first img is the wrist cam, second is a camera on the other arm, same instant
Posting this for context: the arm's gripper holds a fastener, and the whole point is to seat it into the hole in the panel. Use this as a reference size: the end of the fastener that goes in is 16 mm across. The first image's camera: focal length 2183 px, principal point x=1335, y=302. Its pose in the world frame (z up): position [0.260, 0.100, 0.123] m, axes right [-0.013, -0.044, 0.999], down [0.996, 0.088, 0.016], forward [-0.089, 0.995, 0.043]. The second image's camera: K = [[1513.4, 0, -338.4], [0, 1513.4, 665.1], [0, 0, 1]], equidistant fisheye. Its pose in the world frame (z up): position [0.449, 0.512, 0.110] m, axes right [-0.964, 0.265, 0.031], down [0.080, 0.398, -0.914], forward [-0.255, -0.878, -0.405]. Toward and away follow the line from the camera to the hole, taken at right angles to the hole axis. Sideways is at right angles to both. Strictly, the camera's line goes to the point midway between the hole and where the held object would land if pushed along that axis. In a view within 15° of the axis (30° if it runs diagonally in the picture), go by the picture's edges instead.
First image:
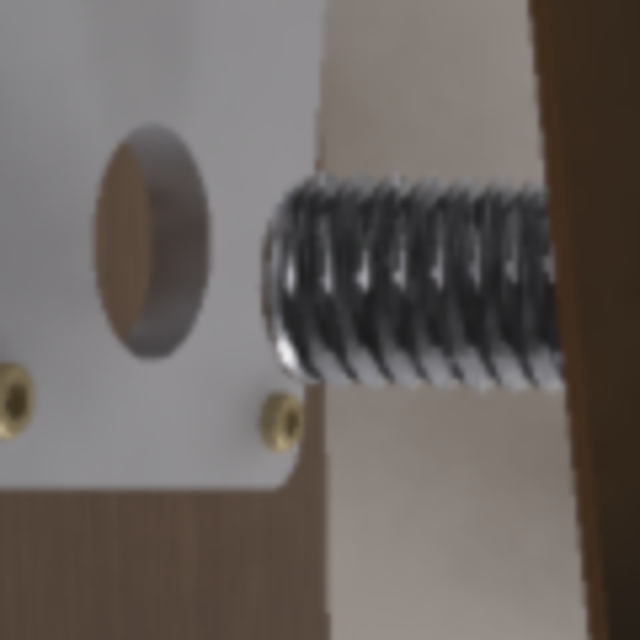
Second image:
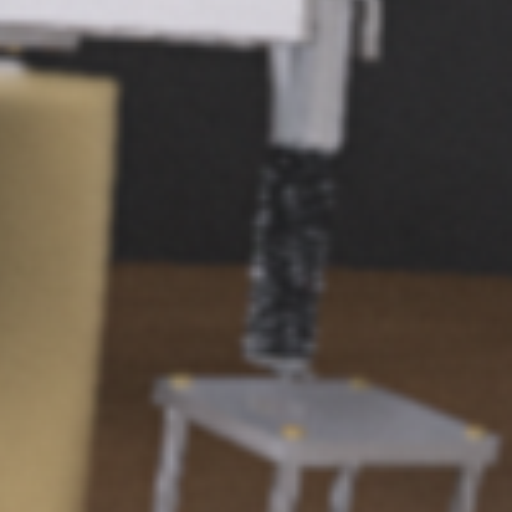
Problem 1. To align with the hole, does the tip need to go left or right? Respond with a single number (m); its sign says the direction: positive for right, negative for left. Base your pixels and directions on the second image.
0.0016
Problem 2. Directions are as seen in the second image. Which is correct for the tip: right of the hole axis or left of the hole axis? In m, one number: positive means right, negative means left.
-0.0016
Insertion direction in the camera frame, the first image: [-1.00, -0.02, -0.04]
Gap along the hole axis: 0.0107 m
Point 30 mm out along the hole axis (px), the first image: x=572, y=249
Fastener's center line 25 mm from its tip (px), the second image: x=291, y=241
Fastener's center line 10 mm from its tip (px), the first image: x=443, y=282
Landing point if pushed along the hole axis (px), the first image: x=156, y=276
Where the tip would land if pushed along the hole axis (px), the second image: x=270, y=408
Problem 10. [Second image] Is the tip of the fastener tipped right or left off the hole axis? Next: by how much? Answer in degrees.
1° right
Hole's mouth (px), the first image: x=155, y=242
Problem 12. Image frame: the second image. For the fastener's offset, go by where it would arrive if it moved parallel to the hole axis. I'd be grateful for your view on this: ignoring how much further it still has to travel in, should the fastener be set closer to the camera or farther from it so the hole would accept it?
farther
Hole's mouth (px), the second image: x=278, y=407
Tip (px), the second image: x=277, y=359
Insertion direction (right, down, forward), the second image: [-0.03, 0.91, 0.40]
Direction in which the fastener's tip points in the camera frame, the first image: [-1.00, -0.02, -0.04]
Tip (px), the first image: x=305, y=279
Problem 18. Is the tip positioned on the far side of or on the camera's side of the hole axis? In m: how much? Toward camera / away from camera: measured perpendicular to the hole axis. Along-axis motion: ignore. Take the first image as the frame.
0.0002 m to the far side
